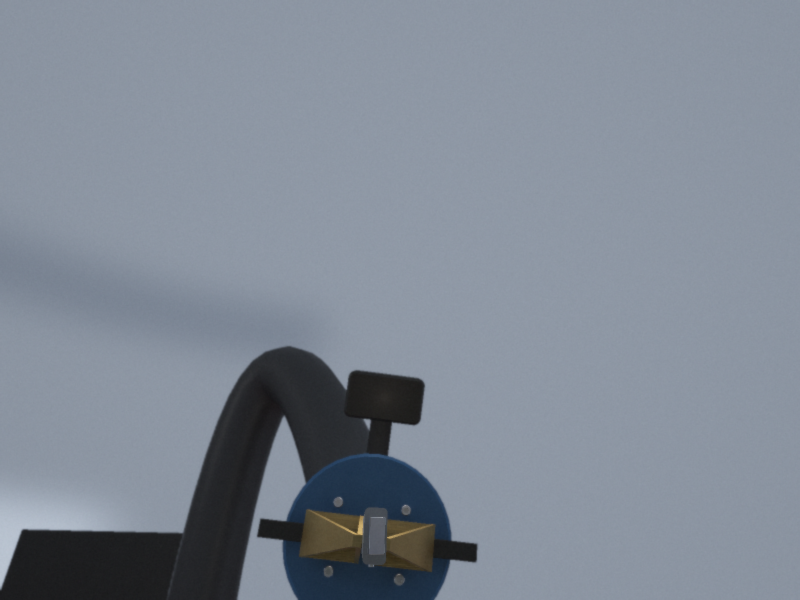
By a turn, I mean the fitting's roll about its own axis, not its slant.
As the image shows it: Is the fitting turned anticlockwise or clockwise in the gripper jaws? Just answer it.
anticlockwise
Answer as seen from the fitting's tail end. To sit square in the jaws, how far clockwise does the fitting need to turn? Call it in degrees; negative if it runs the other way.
-5
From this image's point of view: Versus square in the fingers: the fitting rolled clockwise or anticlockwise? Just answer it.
anticlockwise
